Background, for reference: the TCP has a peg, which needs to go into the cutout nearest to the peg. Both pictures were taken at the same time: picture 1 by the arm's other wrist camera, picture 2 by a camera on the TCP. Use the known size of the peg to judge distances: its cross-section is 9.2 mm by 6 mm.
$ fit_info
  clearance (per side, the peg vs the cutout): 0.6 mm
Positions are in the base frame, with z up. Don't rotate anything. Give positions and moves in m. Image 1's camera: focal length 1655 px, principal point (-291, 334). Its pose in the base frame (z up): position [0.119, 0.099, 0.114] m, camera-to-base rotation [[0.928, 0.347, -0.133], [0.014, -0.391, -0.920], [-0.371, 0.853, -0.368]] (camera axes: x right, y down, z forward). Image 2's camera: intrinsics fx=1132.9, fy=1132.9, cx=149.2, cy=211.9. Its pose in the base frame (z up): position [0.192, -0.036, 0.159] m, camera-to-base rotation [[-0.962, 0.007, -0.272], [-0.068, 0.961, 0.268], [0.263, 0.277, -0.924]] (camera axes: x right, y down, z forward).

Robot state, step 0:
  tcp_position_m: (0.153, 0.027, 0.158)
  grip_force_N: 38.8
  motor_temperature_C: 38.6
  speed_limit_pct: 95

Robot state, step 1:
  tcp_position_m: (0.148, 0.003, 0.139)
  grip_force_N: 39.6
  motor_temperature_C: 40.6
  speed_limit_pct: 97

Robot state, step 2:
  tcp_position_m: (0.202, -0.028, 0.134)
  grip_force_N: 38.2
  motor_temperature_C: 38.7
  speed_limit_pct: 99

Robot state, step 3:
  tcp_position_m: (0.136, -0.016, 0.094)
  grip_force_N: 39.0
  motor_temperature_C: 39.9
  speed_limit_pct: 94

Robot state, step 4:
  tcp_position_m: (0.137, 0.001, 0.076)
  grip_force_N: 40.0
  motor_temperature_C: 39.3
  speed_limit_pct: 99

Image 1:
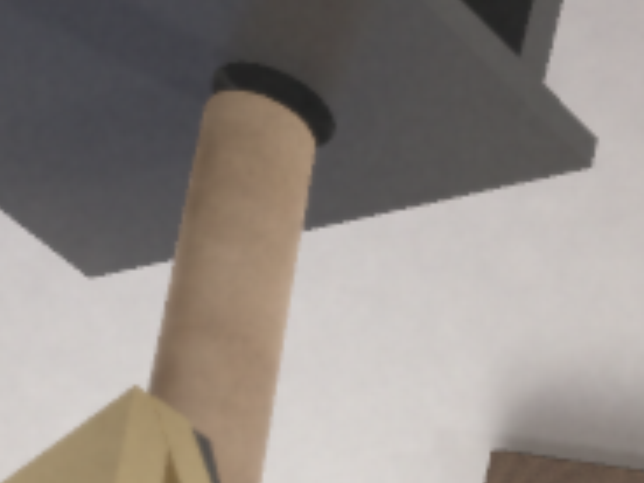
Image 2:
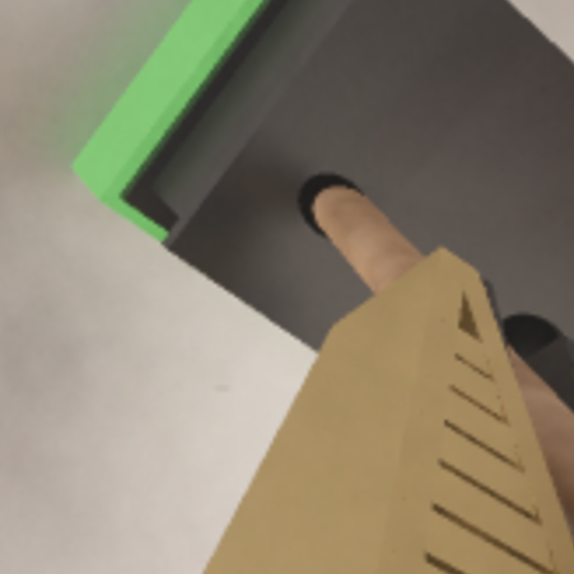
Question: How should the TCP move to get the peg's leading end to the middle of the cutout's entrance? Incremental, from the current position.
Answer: (0.000, 0.000, -0.002)

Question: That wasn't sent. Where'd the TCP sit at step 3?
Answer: (0.136, -0.016, 0.094)
